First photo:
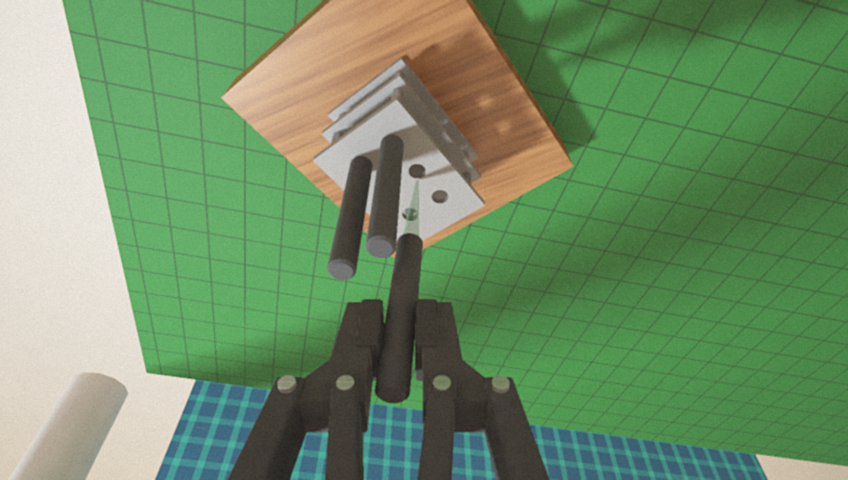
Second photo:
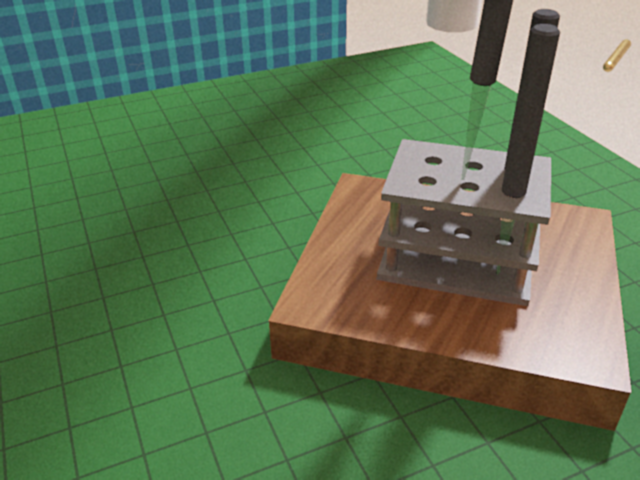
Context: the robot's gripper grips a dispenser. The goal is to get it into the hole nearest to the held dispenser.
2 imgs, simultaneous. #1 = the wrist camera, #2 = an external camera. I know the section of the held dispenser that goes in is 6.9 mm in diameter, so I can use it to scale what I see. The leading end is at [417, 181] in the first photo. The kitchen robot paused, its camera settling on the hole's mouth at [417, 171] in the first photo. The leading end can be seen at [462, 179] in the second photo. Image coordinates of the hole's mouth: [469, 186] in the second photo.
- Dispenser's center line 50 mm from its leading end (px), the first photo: [408, 255]
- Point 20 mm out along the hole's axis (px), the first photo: [416, 198]
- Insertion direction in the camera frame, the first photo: [0.01, -0.66, 0.75]
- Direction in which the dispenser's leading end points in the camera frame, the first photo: [0.05, -0.63, 0.77]
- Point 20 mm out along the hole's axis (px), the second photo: [476, 143]
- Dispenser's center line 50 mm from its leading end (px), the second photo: [486, 61]
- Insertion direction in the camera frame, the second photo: [0.01, 0.80, 0.60]
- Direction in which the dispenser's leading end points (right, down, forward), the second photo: [-0.04, 0.80, 0.59]
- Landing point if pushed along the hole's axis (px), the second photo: [462, 182]
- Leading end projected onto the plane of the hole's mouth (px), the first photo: [417, 179]

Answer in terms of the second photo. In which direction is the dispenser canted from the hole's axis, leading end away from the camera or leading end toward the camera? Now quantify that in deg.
Toward, 1 degree

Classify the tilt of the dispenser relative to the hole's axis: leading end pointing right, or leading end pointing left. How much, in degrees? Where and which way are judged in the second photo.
Left, 3 degrees

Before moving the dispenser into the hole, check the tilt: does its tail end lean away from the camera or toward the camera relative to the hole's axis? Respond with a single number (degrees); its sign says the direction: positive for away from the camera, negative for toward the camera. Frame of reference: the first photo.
-1
